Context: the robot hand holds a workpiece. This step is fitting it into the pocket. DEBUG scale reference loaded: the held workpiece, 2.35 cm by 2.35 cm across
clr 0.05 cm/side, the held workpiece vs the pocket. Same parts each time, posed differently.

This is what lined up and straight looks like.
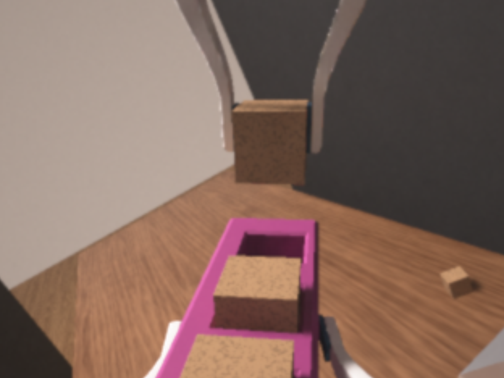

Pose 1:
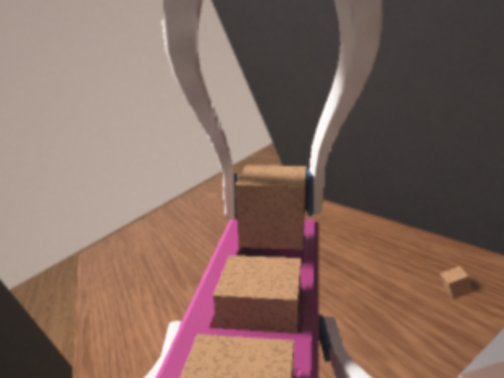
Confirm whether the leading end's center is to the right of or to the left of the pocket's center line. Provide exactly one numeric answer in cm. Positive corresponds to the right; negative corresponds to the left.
0.00
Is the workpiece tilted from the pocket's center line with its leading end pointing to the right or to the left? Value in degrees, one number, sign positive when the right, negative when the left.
0

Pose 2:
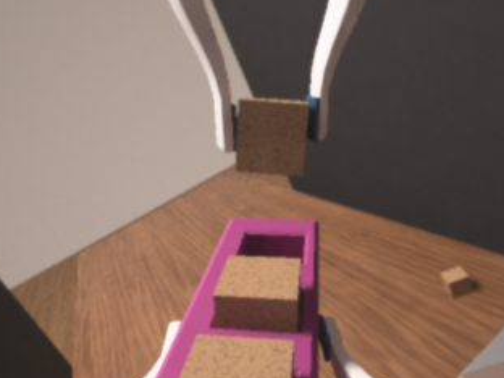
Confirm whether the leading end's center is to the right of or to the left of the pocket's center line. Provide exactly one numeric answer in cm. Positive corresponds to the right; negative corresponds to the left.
-0.07
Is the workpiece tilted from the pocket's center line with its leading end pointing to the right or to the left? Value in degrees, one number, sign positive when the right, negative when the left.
-5

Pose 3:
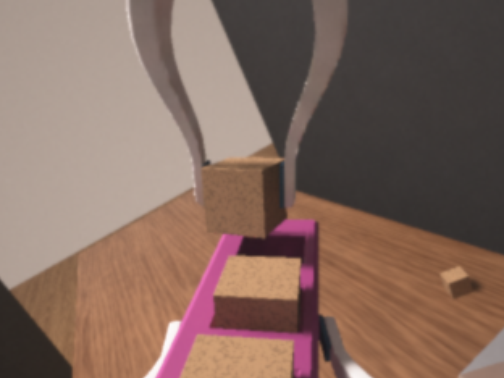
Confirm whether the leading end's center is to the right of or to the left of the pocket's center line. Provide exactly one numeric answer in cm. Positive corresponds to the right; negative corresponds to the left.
-0.96
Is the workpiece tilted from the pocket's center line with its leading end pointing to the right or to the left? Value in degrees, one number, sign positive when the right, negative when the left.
1

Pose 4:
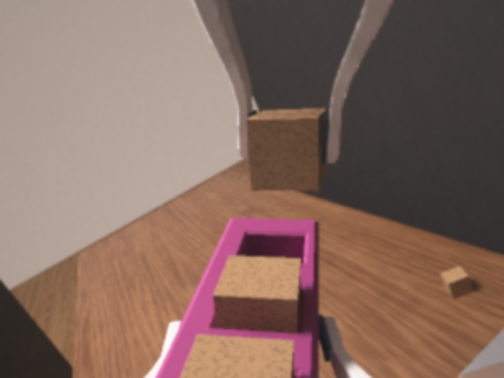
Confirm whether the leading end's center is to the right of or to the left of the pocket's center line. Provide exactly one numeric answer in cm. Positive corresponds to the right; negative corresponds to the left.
0.64
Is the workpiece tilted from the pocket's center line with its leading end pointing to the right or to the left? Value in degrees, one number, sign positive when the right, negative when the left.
2

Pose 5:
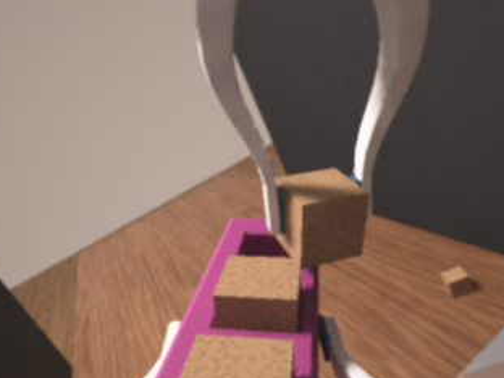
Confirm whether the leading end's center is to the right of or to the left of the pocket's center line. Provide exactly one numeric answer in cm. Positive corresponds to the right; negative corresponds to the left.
1.65
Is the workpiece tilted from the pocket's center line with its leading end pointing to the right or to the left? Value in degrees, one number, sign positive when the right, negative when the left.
0

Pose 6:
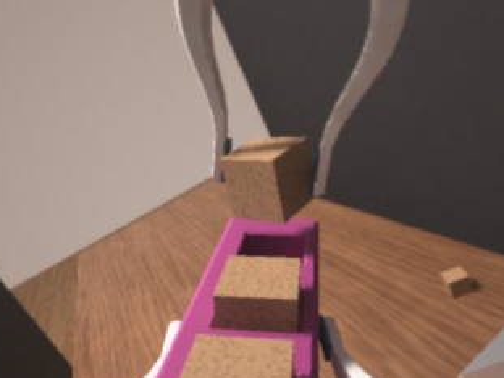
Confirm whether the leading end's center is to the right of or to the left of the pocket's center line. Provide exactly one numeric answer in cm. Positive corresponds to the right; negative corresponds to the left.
0.09
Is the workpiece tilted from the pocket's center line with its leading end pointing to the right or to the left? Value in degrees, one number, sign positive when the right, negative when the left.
10

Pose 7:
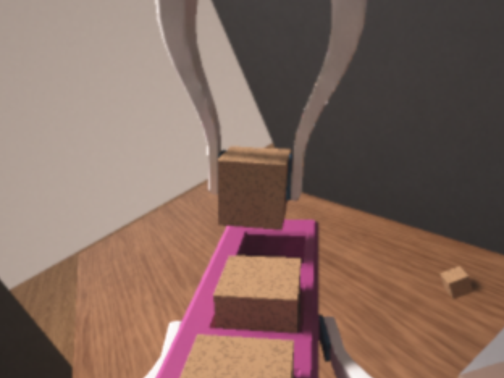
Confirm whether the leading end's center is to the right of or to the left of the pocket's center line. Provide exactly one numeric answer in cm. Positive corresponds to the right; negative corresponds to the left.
-0.73
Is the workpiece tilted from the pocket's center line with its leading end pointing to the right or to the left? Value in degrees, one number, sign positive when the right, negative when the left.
-3
